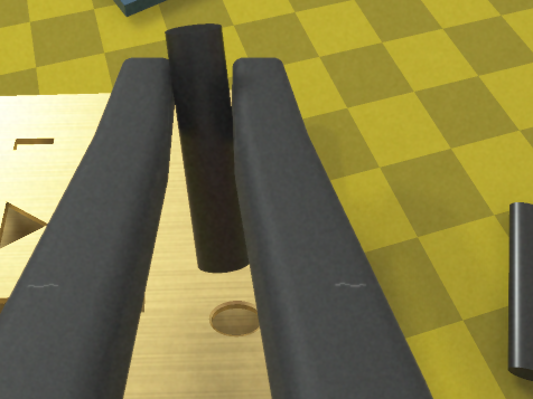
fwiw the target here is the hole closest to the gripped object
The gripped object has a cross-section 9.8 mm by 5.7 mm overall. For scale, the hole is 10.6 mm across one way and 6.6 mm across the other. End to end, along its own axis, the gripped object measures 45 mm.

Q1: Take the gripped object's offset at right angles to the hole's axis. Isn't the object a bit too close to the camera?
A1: Yes

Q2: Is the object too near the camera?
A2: Yes

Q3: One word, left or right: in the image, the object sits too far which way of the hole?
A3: left

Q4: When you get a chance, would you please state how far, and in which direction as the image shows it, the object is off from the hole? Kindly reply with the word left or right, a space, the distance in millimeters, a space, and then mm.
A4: left 2 mm

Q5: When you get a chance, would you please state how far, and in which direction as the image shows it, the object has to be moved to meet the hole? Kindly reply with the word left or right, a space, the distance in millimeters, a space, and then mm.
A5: right 2 mm

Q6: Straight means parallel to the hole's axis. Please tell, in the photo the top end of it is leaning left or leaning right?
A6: left

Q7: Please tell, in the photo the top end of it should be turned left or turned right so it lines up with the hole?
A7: right

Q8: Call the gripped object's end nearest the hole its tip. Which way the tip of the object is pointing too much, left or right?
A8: It points too much to the right.

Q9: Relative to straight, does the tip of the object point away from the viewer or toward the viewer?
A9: toward

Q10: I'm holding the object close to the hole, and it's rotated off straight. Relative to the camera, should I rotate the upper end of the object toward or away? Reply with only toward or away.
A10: toward

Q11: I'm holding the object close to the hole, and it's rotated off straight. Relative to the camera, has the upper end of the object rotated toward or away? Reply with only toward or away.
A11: away
